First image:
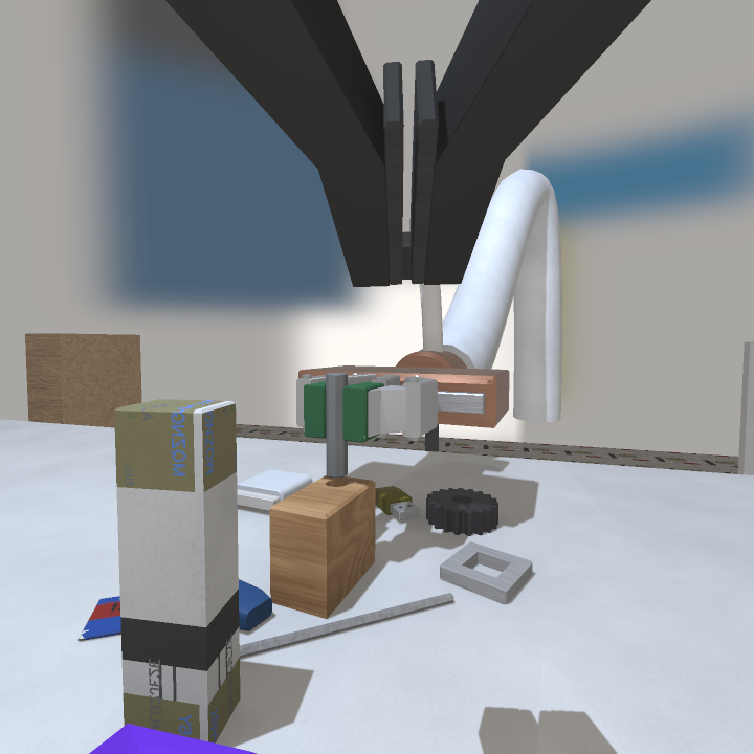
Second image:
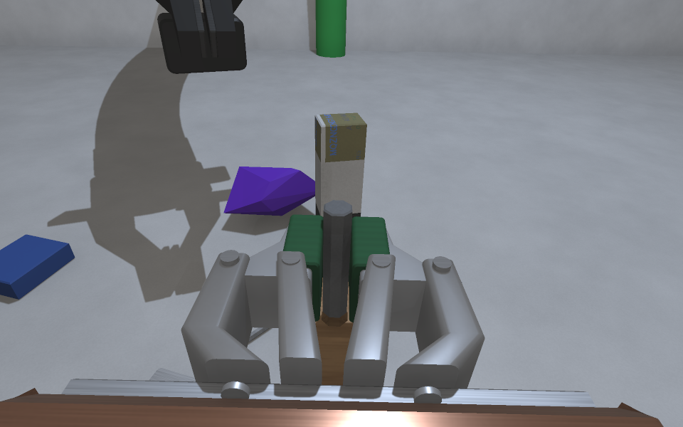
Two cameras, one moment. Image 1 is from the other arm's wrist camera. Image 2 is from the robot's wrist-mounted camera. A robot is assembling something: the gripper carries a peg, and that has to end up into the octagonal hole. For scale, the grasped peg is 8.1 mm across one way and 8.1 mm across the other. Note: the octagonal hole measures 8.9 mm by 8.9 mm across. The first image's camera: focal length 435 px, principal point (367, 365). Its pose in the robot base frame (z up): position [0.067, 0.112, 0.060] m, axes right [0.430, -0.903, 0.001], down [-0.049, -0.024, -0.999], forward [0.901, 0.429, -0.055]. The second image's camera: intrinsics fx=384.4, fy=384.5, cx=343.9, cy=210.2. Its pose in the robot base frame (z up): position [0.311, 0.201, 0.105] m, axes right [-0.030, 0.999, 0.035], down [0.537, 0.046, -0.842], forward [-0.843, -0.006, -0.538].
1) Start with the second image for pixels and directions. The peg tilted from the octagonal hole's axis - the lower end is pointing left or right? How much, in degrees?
0°
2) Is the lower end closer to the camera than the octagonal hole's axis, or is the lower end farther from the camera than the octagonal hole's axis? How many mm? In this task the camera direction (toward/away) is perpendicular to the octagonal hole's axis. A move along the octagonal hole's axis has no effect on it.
0.0 mm
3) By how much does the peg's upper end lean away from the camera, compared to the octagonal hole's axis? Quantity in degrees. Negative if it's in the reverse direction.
0
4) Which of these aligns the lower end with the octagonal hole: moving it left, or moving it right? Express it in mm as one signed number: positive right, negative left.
0.0
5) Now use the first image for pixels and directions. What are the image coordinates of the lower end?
(336, 475)
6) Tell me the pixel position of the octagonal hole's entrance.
(336, 483)
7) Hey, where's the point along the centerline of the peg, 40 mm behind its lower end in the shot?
(336, 377)
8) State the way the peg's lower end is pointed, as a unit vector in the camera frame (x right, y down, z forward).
[0.00, 1.00, 0.05]
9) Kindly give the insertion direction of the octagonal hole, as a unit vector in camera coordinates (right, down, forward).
[0.00, 1.00, 0.05]
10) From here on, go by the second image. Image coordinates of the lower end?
(334, 309)
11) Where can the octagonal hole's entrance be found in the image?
(334, 315)
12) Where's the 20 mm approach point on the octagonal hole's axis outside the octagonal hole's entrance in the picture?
(336, 272)
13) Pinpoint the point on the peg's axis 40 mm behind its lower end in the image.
(337, 211)
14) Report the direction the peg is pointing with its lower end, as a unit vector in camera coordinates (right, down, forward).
[-0.04, 0.84, 0.54]
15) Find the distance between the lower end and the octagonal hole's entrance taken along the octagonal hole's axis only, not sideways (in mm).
3.3 mm
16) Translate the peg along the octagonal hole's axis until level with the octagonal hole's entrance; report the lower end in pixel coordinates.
(334, 315)
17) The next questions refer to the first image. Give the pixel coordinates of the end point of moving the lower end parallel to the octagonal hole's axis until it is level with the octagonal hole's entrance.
(336, 483)
